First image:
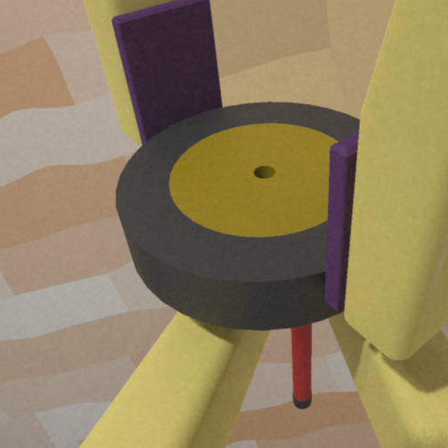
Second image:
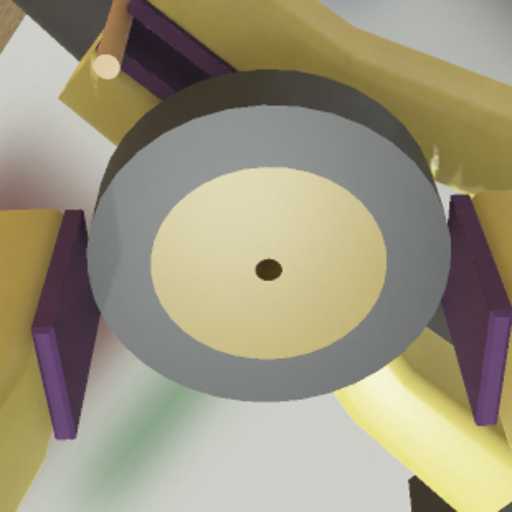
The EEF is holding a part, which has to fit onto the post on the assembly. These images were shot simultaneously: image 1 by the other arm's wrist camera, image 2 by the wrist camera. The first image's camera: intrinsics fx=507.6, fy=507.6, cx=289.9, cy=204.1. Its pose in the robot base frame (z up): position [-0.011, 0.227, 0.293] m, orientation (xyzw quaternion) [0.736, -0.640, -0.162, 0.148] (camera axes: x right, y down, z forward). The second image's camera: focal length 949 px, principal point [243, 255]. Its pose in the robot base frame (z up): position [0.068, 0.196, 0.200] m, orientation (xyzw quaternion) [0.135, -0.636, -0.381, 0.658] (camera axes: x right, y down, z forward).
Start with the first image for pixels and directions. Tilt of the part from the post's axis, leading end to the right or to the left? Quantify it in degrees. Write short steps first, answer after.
Leading end at [267, 222]
10 mm back along its center line: [264, 173]
If it were straight, that would be at [264, 173]
The difference has a component of 0.0 px to the left
At about 6.56 px/mm, that's 0.0 / 6.56 = 0.0 mm
Its rear end leans asin(0.0 / 10) = 0° that way
Final answer: 0 deg

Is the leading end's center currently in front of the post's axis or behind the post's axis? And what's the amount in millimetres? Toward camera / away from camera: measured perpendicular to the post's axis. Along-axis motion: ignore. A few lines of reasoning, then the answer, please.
The first image: leading end at [267, 222], post at [298, 131]
The second image: leading end at [266, 223], post at [106, 66]
Let g be the gap along the axis, d the offset away from the first image's camera, and s the offset to the right in the first image
s ≈ -6.3 mm
In the first image it looks -14.9 mm out along the axis: 0.85 g + 0.52 d + 0.02 s = -14.9
In the second image it looks 25.3 mm across the axis (right is positive): -0.96 d + 0.29 s = 25.3
Solving: g = -0.1 mm, d = -28.3 mm
Final answer: in front, 28.3 mm
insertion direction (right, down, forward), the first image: [0.02, 0.77, 0.64]
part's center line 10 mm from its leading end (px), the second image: [268, 268]
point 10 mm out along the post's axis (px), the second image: [95, 104]
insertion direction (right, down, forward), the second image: [0.00, -0.57, 0.82]
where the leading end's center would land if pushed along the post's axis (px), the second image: [266, 223]
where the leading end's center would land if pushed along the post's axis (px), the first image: [268, 223]
